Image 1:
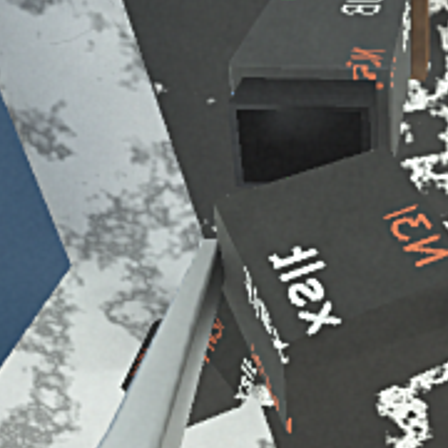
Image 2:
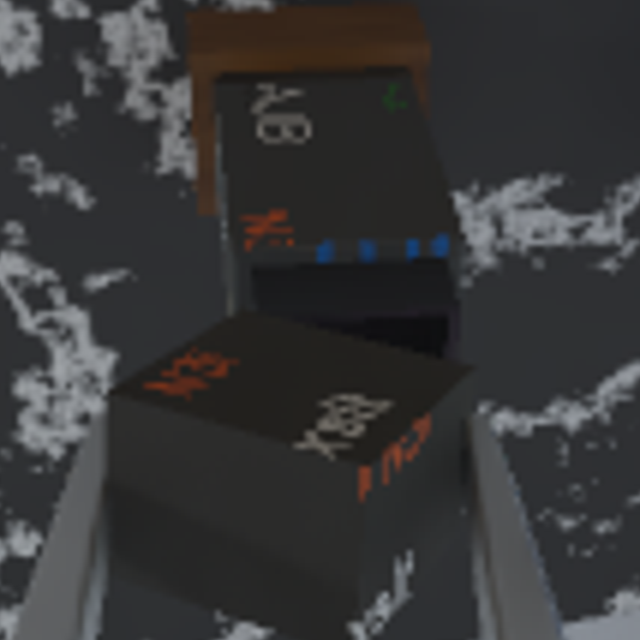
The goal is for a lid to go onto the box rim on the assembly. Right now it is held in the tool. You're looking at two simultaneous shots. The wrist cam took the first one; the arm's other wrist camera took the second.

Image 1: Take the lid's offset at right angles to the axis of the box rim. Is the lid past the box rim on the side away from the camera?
Yes
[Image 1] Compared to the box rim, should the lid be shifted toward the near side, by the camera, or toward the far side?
Toward the near side, 3.3 mm.
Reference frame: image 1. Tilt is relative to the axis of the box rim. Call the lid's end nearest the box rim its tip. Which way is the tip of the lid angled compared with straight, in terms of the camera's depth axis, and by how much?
Toward the camera, 2.9°
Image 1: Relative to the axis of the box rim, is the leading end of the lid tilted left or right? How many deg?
35.6 degrees left
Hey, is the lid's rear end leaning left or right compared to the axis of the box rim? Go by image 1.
right
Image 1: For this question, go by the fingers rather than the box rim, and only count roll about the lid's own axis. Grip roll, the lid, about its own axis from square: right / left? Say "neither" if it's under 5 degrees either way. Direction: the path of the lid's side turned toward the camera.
neither
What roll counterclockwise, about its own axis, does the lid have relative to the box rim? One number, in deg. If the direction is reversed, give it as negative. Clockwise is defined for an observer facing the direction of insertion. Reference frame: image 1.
-0.8
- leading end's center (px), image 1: (303, 217)
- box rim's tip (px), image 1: (300, 148)
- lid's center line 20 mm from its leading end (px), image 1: (349, 295)
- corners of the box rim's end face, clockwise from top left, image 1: (227, 103), (369, 107), (372, 191), (235, 187)
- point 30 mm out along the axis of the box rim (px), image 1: (268, 232)
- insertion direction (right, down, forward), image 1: [0.09, -0.41, 0.91]
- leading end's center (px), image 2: (349, 420)
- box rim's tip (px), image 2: (358, 367)
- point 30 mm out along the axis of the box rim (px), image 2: (388, 510)
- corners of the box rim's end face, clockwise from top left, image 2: (257, 317), (461, 306), (453, 413), (260, 425)
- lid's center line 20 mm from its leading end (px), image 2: (277, 481)
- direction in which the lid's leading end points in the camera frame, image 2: [0.45, -0.31, 0.84]
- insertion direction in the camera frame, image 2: [-0.09, -0.58, 0.81]
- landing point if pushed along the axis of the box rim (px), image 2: (334, 341)
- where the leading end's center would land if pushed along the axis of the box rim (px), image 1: (319, 169)
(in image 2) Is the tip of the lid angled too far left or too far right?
Too far right
